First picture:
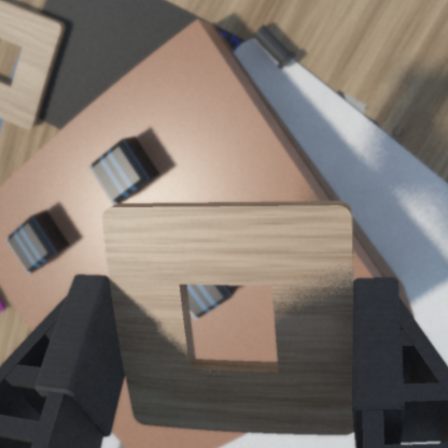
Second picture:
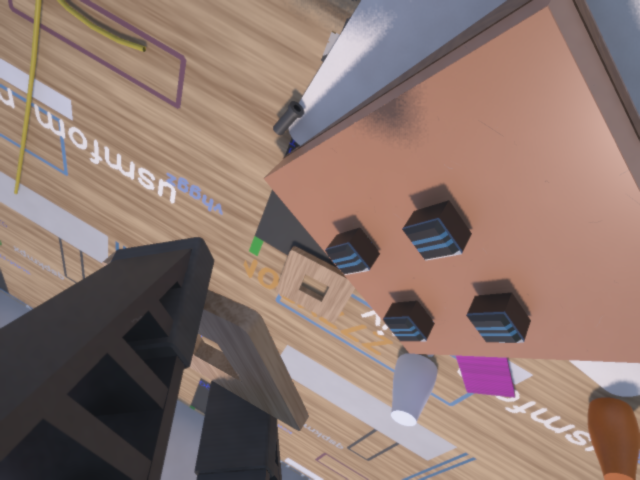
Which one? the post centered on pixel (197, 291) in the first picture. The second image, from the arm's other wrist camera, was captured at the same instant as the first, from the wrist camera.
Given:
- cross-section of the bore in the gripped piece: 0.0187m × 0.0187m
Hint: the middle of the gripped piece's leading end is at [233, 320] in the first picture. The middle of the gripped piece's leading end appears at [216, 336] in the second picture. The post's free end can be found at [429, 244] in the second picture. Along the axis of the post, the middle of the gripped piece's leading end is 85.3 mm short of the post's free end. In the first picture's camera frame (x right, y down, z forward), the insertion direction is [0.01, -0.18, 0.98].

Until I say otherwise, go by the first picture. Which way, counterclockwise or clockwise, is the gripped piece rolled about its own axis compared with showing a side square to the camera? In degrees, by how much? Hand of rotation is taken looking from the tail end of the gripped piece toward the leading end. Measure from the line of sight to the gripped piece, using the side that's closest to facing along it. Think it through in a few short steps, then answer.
Across its leading end, its midline runs from [124, 315] to [354, 321]
Square to the camera, that would run from [132, 257] to [337, 378]
So it's rolled about 32° counterclockwise
So: Counterclockwise, 32 degrees

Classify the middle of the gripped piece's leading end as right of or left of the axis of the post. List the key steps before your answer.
Leading end at [233, 320], post at [197, 291]
Gap along the axis ≈ 85.3 mm
Pushed straight on, it lands at [290, 225]
Its miss has a component of 96.7 px right
Scale that way ≈ 2.71 px/mm
Offset = 96.7 / 2.71 = 35.7 mm
So: Right

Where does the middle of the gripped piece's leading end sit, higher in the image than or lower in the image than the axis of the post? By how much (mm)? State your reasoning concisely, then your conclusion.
Leading end at [233, 320], post at [197, 291]
Gap along the axis ≈ 85.3 mm
Pushed straight on, it lands at [290, 225]
Its miss has a component of 68.8 px up in the image
Scale that way ≈ 2.67 px/mm
Offset = 68.8 / 2.67 = 25.8 mm
So: Higher, 25.8 mm

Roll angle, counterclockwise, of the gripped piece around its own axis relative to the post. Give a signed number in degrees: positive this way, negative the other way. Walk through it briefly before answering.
Across its leading end, its midline runs from [124, 315] to [354, 321]
Matched to the post, that would run from [149, 372] to [333, 258]
So it's rolled about 33° clockwise
So: -33

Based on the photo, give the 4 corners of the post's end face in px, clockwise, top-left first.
[172, 285], [200, 266], [223, 297], [194, 316]

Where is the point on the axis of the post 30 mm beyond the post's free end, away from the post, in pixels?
[171, 323]

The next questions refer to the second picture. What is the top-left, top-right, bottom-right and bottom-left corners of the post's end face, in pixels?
[406, 235], [434, 228], [453, 254], [424, 259]

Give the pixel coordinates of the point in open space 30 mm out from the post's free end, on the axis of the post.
[398, 298]

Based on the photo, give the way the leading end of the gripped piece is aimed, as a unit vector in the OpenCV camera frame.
[0.53, -0.66, 0.54]

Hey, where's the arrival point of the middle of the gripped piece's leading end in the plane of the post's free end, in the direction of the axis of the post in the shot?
[363, 160]

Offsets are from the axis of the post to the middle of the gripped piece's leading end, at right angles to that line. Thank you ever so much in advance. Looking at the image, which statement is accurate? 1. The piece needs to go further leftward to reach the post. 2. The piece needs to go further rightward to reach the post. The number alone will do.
2

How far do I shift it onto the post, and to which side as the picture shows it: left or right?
39.6 mm to the right

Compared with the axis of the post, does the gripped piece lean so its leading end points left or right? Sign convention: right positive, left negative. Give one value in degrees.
0
